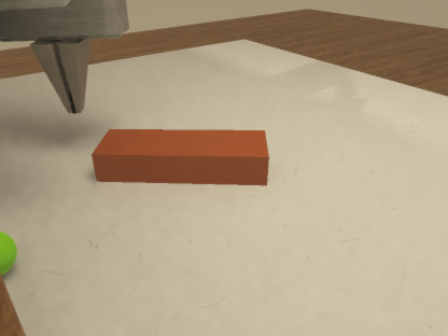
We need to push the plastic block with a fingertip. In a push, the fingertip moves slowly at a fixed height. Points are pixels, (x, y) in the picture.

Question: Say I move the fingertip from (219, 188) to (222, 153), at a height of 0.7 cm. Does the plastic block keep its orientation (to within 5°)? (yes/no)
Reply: no
